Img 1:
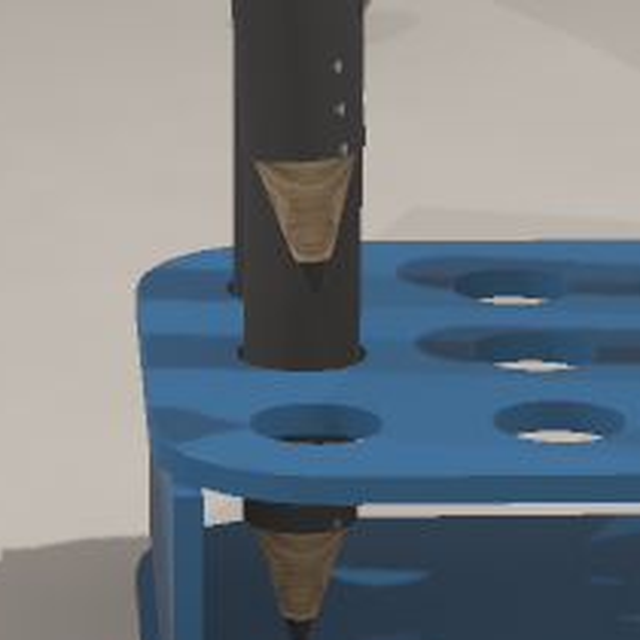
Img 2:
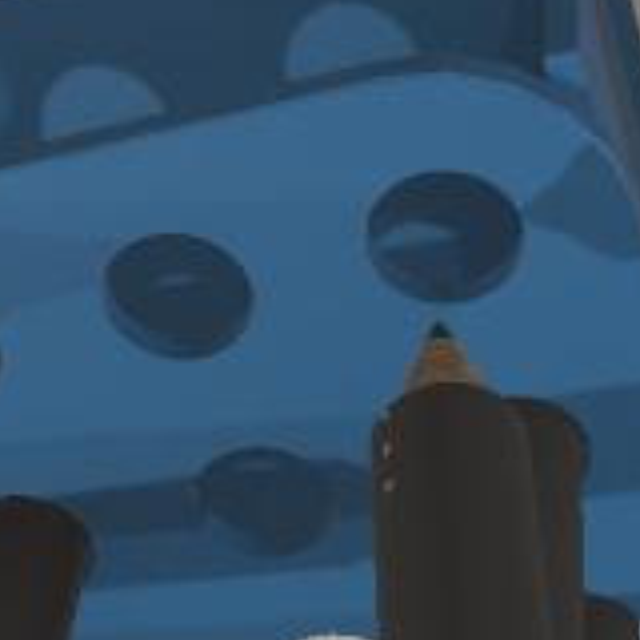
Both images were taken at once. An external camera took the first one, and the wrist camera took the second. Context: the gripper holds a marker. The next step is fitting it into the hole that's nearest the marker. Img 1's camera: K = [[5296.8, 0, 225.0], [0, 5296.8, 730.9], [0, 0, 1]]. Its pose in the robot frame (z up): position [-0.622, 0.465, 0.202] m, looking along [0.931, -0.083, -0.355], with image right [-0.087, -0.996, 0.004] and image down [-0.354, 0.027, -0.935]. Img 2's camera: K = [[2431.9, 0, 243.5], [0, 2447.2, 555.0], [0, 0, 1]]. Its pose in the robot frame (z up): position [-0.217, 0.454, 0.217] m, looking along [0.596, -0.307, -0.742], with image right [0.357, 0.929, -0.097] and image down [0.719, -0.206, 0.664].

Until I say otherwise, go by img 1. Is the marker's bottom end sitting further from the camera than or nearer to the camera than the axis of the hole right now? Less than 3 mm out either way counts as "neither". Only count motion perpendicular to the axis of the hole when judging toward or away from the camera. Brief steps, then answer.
Img 1: leading end at (315, 293), hole at (315, 423)
Img 2: leading end at (439, 328), hole at (444, 238)
Let g be the gap along the axis, d the offset away from img 1's camera, and s the offset to the right in img 1
s ≈ -0.2 mm
In img 1 it looks 13.3 mm out along the axis: 0.95 g + 0.3 d = 13.3
In img 2 it looks 7.4 mm out along the axis: 0.56 g + 0.8 d + 0.21 s = 7.4
Solving: g = 14.2 mm, d = -0.6 mm
Answer: neither
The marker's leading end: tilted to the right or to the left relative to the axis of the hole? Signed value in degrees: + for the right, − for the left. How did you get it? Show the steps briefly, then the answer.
Leading end at (315, 293)
20 mm back along its center line: (301, 101)
If it were straight, that would be at (317, 102)
The difference has a component of 16.3 px to the left
At about 9.9 px/mm, that's 16.3 / 9.9 = 1.6 mm
Its rear end leans asin(1.6 / 20) = 5° that way, so its leading end points to the right
Answer: 5
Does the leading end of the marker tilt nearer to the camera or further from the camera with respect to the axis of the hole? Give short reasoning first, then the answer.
If it were straight, the marker would be seen about 74° from end-on
It's seen about 76° from end-on
Its rear end leans 76 - 74 = 2° further from the camera, so its leading end points nearer to the camera
Answer: Nearer
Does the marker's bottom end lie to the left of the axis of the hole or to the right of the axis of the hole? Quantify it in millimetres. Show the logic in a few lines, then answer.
Leading end at (315, 293), hole at (315, 423)
Gap along the axis ≈ 14.1 mm
Pushed straight in, it lands at (314, 425)
Its miss has a component of 2.0 px to the left
Scale that way ≈ 9.69 px/mm
Offset = 2.0 / 9.69 = 0.2 mm
Answer: Left, 0.2 mm
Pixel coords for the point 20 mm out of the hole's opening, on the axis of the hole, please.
(317, 236)
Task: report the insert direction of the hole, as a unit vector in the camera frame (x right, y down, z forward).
[0.00, 0.93, 0.36]
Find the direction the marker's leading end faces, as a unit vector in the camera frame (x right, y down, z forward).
[0.08, 0.94, 0.32]
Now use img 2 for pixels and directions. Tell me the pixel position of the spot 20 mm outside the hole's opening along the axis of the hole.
(435, 377)
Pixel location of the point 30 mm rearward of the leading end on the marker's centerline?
(459, 572)
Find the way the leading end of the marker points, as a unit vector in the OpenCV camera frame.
[0.01, -0.67, 0.74]
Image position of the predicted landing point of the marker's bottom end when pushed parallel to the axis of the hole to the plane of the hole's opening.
(445, 232)
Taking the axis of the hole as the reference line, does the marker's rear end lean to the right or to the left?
Right
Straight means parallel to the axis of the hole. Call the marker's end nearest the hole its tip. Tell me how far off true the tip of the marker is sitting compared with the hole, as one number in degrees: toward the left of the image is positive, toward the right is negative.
5°
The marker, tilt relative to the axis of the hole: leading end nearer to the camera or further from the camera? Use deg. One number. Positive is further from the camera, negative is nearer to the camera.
-1
